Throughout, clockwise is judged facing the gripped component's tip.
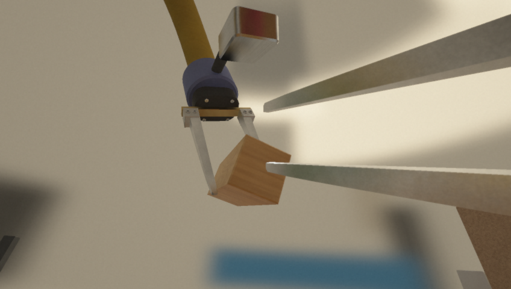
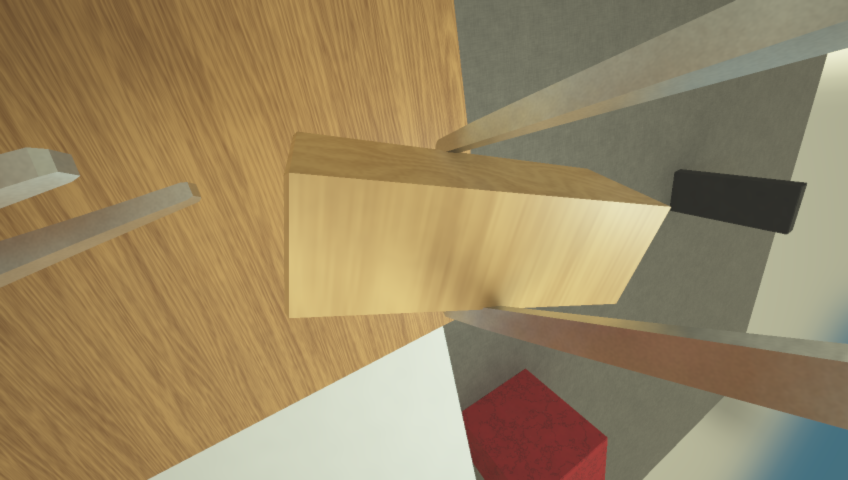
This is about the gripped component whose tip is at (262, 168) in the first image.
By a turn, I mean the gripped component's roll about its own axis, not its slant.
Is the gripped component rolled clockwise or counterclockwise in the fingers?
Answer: clockwise
